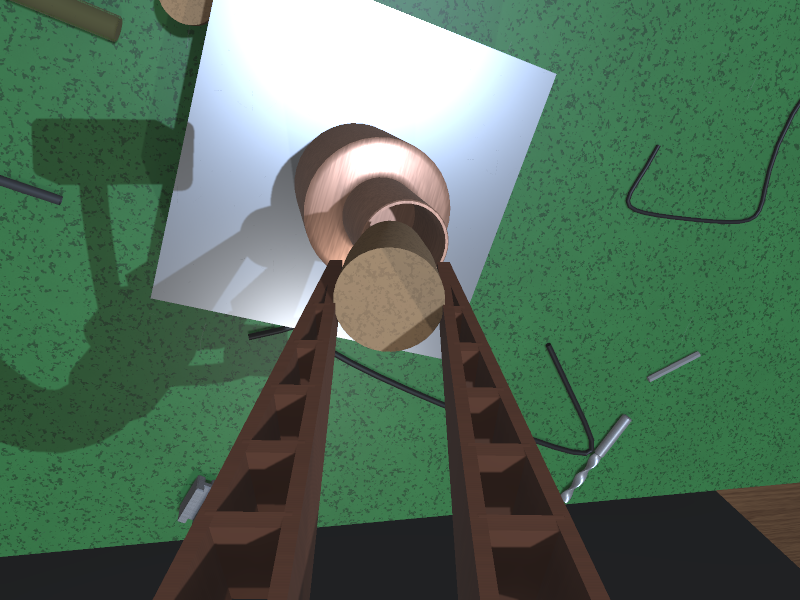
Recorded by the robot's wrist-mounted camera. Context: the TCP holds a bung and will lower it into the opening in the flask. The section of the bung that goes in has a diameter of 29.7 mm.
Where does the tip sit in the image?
(390, 254)
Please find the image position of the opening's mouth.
(404, 245)
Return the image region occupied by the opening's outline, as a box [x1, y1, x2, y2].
[363, 203, 445, 284]
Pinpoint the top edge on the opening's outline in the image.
(405, 203)
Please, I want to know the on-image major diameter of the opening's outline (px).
84 px
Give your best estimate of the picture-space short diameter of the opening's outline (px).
78 px
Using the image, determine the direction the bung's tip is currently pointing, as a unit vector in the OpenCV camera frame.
[-0.01, -0.36, 0.93]
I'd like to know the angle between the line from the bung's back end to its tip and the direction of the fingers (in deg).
17 degrees
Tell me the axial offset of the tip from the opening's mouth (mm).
2.7 mm
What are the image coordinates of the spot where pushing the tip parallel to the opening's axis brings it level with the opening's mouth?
(388, 252)
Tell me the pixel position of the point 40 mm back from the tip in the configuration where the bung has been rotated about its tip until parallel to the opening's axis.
(418, 293)
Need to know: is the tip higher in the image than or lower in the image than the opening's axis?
lower
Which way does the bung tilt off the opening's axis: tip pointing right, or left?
right
